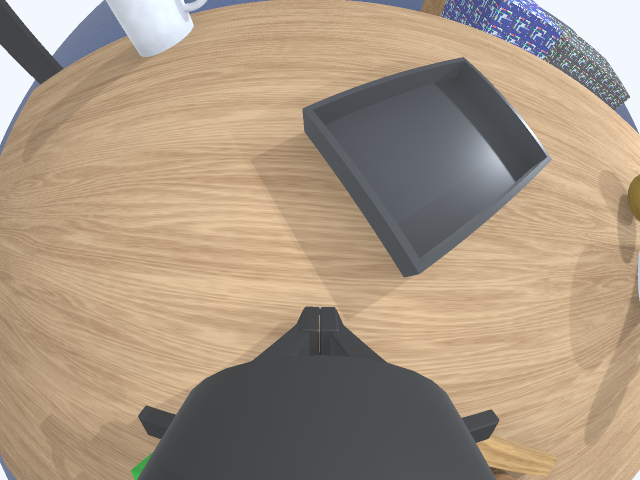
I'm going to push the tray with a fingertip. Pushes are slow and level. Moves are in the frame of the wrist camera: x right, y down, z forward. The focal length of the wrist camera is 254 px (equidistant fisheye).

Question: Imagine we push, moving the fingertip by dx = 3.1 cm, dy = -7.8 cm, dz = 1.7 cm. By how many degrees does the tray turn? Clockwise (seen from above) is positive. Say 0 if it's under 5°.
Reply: 9

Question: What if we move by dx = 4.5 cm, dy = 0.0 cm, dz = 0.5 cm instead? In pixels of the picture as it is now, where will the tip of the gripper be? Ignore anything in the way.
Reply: (405, 321)

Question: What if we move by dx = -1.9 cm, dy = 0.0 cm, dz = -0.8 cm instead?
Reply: (277, 332)

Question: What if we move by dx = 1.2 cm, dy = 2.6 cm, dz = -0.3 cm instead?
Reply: (344, 375)
